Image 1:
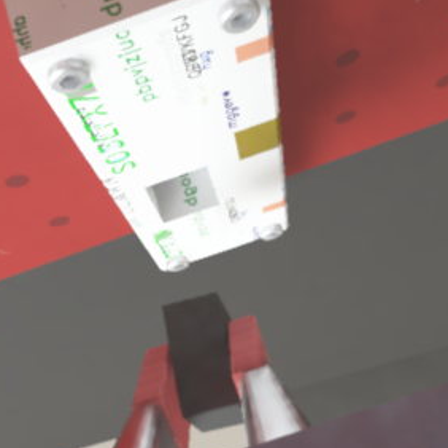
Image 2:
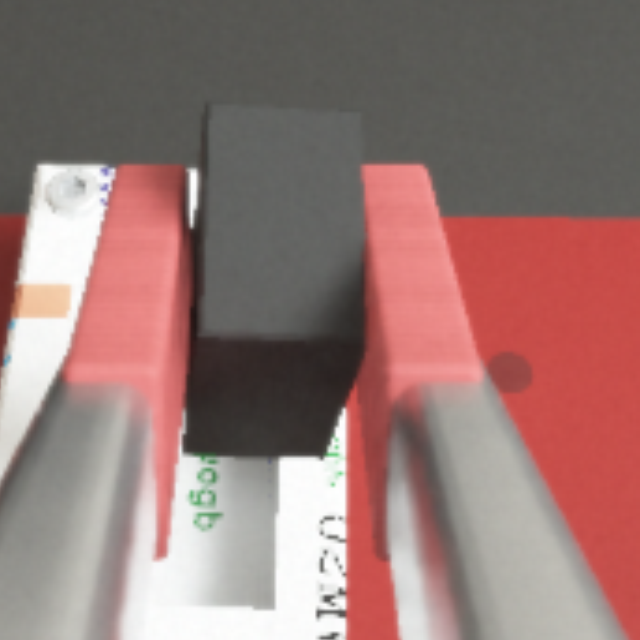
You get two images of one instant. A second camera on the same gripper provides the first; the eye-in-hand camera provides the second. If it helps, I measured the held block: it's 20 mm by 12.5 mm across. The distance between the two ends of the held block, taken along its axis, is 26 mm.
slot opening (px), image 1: (184, 196)
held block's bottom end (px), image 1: (198, 312)
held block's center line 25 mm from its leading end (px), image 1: (218, 418)
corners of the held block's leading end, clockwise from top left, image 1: (161, 305), (216, 291), (232, 319), (182, 331)
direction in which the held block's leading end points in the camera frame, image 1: [-0.18, -0.93, 0.31]
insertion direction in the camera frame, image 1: [-0.29, -0.93, 0.23]
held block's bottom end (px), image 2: (254, 352)
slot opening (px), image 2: (208, 501)
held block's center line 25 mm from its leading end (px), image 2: (283, 218)
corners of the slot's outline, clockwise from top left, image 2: (147, 402), (281, 407), (274, 609), (127, 604)
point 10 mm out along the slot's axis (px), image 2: (204, 461)
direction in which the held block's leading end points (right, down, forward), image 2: [-0.10, 0.51, 0.85]
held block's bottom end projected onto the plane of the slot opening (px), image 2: (256, 474)
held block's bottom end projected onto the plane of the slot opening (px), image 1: (166, 208)

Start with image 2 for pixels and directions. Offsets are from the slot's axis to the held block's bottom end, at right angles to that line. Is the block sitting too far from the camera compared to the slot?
Yes

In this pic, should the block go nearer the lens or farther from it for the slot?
Nearer

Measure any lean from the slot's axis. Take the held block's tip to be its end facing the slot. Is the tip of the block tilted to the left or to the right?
The tip is tilted to the left.

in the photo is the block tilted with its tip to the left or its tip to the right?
left

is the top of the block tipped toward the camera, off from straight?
yes

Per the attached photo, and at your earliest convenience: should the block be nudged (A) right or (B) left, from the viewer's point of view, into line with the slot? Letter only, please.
B

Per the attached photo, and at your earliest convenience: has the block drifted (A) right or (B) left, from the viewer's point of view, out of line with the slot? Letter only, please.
A

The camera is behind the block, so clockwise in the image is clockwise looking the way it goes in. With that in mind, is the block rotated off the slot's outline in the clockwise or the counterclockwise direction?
It's rotated off in the counterclockwise direction.

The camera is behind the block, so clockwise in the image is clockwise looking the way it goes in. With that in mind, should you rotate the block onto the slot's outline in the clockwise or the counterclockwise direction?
Rotate it in the clockwise direction.

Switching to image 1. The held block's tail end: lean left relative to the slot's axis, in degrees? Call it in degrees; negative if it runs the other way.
6

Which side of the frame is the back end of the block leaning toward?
Left
